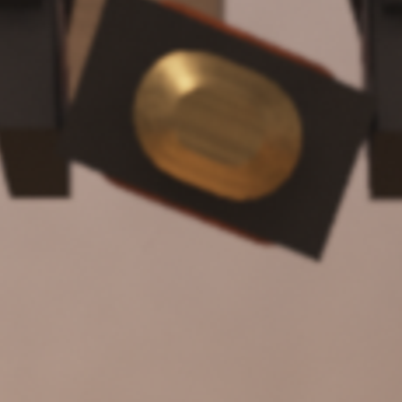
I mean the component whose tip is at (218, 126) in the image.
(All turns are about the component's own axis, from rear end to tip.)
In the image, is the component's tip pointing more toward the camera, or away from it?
toward

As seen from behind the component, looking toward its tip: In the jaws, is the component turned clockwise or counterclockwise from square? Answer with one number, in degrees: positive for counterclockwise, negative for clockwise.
22

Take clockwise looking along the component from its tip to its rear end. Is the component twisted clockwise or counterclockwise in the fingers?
clockwise

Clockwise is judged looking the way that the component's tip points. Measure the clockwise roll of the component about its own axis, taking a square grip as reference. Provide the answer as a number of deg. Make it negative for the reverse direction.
-22
